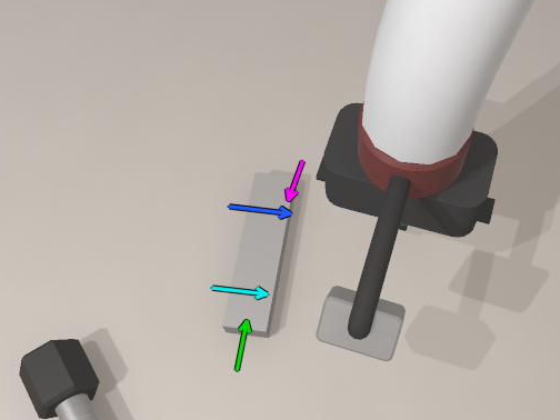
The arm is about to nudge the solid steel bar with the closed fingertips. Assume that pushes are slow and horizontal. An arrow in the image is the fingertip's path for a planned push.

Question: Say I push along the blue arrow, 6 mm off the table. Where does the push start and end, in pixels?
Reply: From (230, 206) to (289, 213)

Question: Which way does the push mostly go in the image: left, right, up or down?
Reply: right

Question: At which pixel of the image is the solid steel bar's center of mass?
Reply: (261, 252)

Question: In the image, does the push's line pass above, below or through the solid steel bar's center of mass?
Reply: Above it

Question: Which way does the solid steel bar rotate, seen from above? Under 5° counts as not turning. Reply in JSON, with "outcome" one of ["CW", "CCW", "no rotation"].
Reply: {"outcome": "CW"}
